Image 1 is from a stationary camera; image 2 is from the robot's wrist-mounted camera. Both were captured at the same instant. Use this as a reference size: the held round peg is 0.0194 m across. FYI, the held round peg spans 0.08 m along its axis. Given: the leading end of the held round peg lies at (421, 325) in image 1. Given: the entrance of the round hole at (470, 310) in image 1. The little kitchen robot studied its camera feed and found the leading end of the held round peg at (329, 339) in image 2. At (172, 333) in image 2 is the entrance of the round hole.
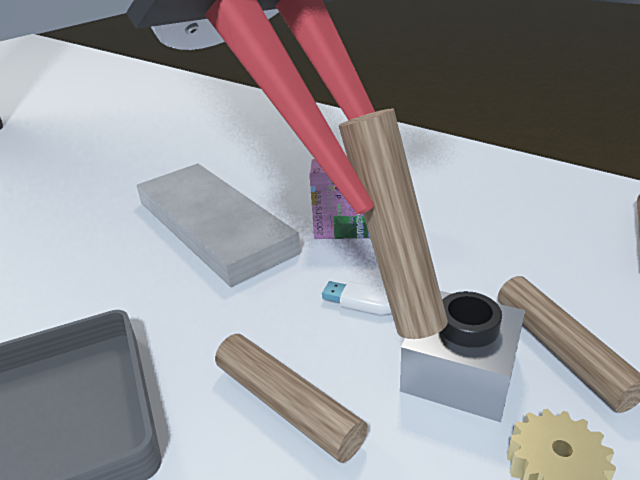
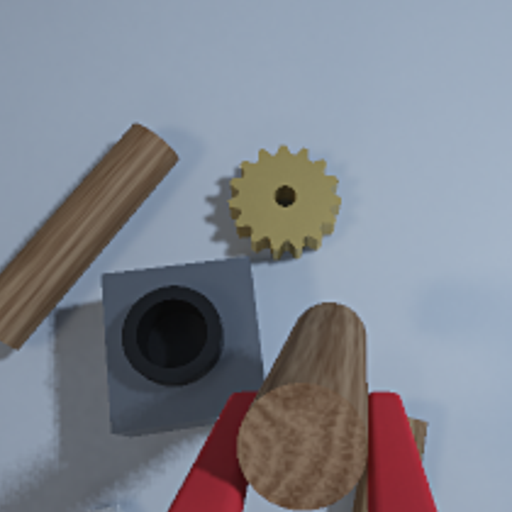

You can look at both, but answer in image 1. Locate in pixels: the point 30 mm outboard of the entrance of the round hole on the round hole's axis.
(477, 256)
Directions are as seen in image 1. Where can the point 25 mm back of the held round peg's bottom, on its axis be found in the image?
(405, 265)
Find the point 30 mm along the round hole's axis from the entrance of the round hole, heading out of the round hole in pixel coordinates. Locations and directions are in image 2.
(155, 312)
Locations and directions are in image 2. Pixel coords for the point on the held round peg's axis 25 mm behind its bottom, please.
(323, 361)
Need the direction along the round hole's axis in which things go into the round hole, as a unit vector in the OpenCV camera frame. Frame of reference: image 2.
[-0.11, 0.28, 0.95]
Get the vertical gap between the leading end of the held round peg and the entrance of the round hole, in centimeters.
2.30
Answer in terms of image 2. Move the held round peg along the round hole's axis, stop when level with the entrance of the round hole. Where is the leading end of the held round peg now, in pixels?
(324, 352)
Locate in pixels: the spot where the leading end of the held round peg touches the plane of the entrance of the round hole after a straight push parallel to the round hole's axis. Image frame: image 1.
(419, 368)
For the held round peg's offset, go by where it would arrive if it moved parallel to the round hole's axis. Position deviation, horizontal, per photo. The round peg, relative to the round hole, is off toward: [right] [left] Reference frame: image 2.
Right
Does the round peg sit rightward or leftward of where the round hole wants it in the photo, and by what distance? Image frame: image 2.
Rightward, 42.9 mm
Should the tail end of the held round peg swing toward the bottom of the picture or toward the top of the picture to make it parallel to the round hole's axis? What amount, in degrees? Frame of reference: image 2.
21° up
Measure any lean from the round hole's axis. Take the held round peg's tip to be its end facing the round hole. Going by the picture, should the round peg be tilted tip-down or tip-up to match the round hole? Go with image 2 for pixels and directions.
tip-down
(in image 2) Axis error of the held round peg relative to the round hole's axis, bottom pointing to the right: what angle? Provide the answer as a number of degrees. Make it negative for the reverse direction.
6
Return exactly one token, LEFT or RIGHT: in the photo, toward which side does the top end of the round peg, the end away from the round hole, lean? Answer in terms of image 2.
LEFT
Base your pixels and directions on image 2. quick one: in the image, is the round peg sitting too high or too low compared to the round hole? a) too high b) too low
b
